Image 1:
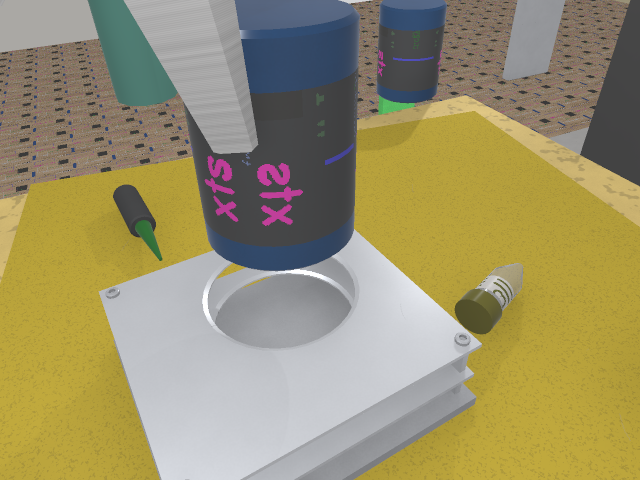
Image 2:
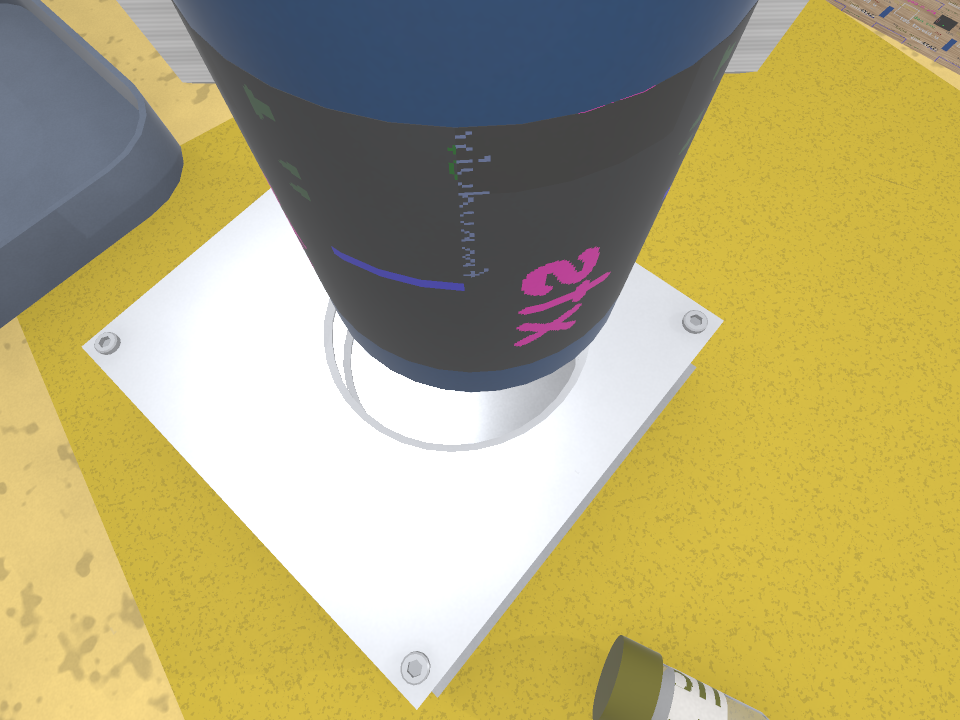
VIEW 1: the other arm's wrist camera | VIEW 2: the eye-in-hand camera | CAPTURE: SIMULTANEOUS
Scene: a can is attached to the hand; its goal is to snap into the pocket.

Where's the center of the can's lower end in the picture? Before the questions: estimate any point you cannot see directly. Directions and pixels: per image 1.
(281,228)

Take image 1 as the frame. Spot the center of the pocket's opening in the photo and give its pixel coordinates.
(281,289)

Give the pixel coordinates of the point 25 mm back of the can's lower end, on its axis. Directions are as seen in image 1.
(277,177)

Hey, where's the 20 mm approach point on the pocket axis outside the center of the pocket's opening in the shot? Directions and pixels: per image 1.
(277,256)

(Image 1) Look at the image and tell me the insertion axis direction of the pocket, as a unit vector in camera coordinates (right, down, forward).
[0.03, 0.79, 0.61]

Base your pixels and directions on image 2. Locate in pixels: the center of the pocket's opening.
(456,318)

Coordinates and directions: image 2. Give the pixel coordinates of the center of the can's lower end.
(474,257)

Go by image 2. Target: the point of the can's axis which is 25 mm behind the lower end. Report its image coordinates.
(473,182)

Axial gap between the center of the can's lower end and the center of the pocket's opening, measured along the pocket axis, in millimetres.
29.9 mm

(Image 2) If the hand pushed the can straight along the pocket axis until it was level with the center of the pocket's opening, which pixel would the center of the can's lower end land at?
(481,317)

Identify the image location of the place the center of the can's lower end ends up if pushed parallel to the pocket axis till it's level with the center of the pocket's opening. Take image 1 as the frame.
(286,279)

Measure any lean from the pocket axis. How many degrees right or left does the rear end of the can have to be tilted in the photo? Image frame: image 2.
3° left.

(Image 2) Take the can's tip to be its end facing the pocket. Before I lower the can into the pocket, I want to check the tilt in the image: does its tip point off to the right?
No

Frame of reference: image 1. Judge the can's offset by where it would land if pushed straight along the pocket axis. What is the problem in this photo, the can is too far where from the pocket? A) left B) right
B

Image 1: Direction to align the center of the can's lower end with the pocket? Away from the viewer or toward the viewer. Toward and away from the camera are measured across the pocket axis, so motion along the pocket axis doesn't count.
Toward
